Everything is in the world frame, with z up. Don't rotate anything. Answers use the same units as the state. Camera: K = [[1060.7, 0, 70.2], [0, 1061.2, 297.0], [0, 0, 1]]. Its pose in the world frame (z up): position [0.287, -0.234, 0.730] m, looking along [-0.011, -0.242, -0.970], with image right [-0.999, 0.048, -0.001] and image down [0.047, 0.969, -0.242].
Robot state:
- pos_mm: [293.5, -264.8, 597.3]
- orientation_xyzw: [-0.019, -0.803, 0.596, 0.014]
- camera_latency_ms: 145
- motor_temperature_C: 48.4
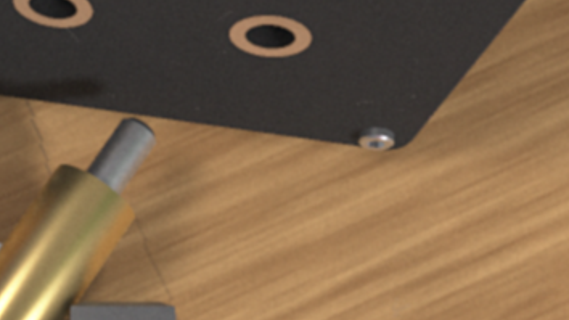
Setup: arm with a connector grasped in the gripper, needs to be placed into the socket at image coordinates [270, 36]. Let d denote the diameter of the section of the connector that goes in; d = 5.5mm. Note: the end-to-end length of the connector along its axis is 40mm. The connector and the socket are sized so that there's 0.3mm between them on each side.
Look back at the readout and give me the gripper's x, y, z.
[293.5, -264.8, 597.3]
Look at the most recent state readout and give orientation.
[-0.019, -0.803, 0.596, 0.014]
